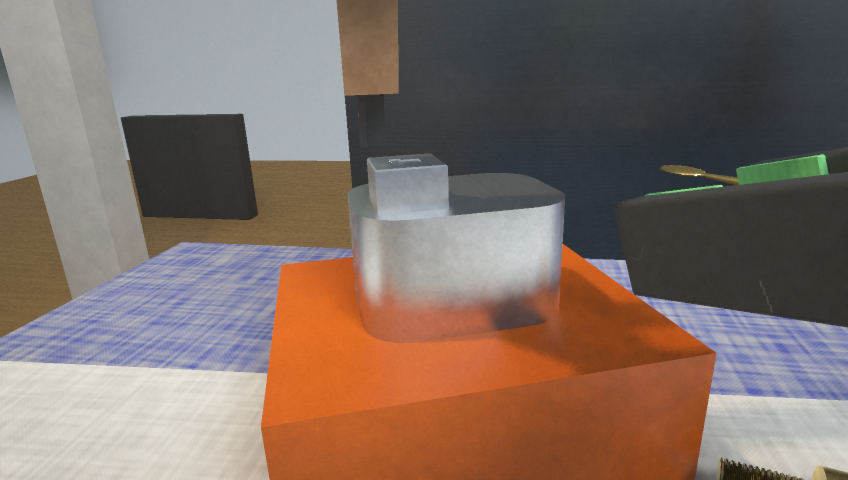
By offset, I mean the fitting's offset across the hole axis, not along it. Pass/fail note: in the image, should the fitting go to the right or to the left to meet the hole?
To the right
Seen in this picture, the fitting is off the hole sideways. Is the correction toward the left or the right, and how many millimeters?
Toward the right, 8.1 mm
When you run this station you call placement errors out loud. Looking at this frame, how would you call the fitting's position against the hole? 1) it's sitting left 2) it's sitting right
1
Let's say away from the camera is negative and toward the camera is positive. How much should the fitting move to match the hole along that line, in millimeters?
+5.2 mm
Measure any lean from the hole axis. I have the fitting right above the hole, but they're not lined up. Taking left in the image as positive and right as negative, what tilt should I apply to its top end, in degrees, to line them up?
2°
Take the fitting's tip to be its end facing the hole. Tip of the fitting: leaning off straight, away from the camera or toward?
Away
